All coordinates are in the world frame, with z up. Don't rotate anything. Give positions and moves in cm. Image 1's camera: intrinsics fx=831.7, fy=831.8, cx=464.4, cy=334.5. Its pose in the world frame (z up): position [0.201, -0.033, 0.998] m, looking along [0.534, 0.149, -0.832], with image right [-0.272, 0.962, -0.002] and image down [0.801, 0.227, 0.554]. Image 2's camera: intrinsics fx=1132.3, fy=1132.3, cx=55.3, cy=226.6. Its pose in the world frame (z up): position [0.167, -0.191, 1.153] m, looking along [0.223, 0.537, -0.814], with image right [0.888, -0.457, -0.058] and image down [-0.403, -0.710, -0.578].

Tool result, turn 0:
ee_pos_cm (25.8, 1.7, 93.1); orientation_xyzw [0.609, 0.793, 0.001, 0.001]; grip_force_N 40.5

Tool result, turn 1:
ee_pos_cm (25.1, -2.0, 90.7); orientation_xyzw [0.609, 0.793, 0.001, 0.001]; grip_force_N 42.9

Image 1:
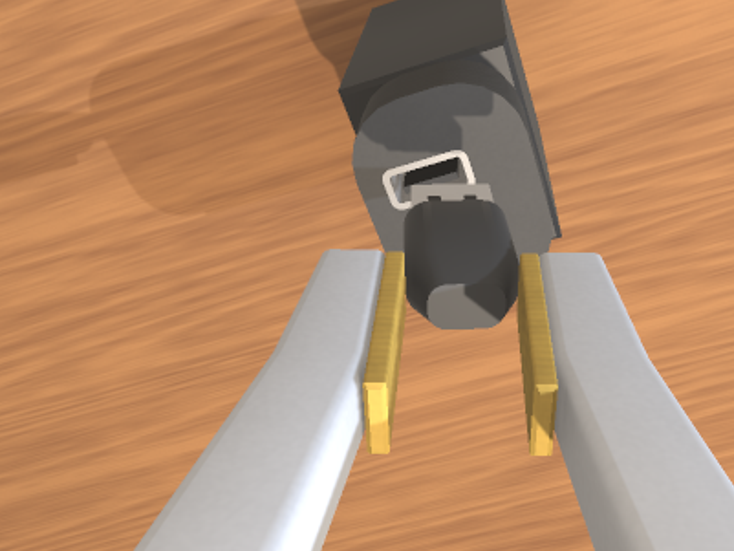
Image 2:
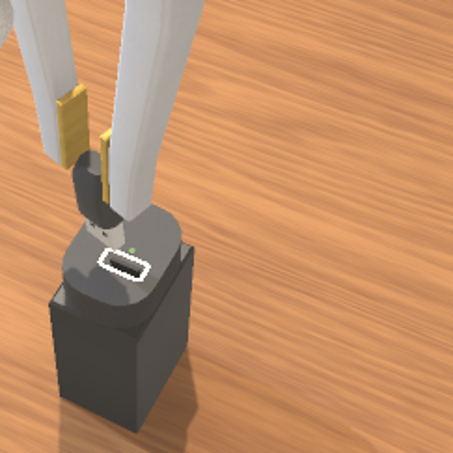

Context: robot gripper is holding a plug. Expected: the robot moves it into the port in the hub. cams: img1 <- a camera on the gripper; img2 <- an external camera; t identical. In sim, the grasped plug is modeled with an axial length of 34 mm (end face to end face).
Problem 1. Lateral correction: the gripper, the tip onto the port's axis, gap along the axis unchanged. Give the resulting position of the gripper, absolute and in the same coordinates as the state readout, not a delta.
(25.5, -2.3, 90.7)

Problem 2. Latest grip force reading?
42.9 N

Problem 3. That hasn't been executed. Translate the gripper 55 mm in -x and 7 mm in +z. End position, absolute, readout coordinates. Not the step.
(19.6, -2.0, 91.4)

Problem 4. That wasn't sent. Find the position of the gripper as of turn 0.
(25.8, 1.7, 93.1)
